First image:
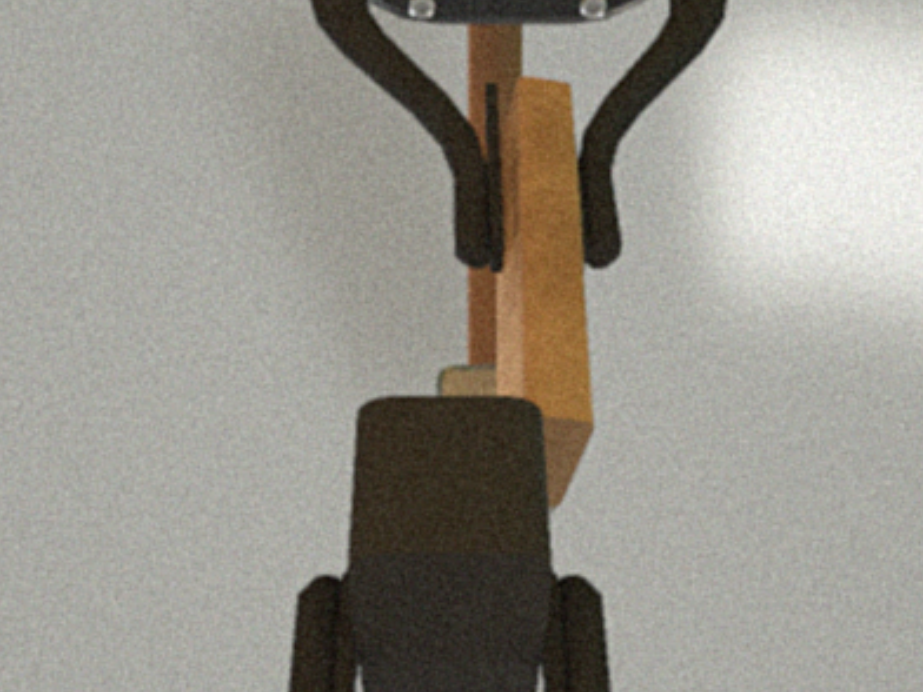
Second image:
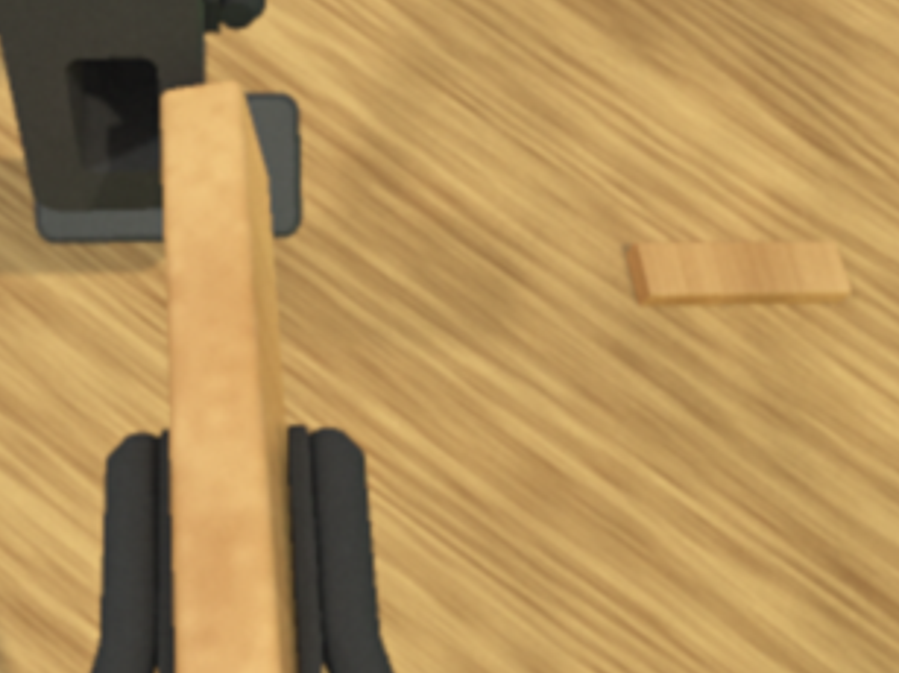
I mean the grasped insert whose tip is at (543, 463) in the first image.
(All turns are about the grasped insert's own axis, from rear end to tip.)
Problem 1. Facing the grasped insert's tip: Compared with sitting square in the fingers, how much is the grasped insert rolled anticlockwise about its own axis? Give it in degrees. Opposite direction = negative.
-10
